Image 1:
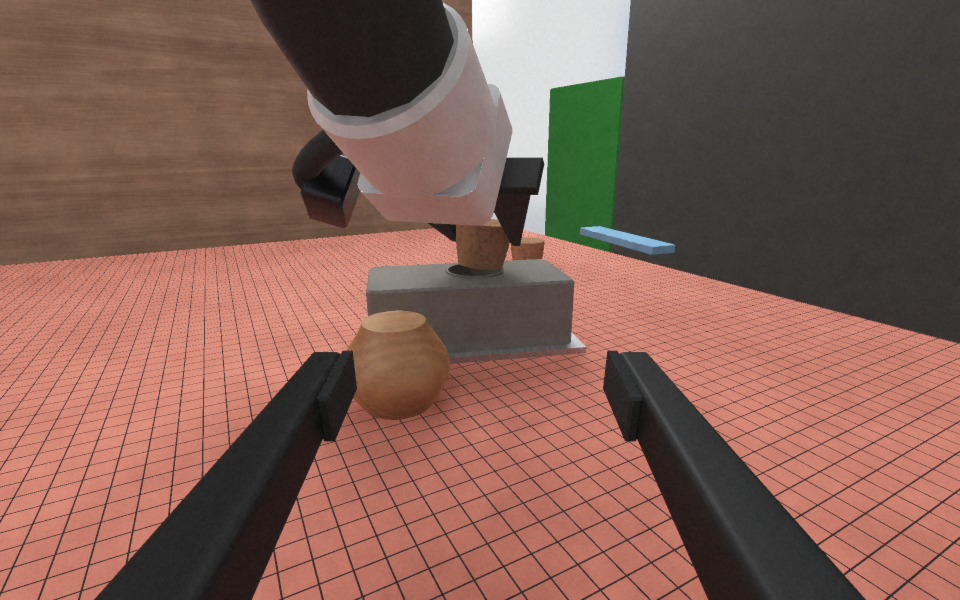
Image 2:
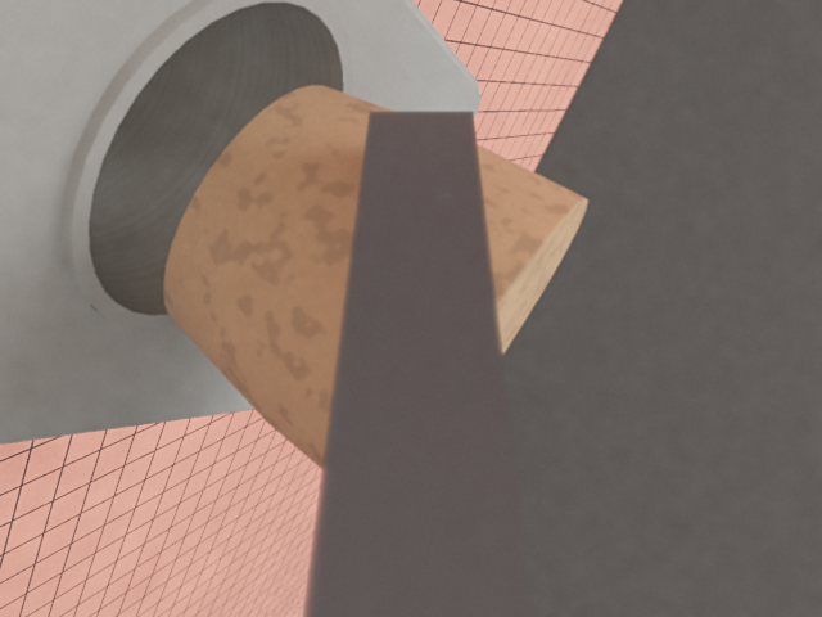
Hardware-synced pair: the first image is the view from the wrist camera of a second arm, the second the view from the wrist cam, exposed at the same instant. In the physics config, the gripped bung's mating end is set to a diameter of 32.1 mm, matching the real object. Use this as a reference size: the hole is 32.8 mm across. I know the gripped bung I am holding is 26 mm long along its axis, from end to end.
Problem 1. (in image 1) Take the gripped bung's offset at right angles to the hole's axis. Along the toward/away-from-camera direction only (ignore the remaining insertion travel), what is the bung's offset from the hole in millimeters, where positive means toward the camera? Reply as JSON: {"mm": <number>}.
{"mm": 1.5}
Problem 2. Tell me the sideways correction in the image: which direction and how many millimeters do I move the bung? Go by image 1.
Left, 3.3 mm
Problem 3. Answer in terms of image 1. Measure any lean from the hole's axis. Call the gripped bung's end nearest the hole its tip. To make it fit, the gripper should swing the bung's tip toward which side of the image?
Right
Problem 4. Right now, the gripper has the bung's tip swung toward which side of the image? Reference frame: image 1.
Left
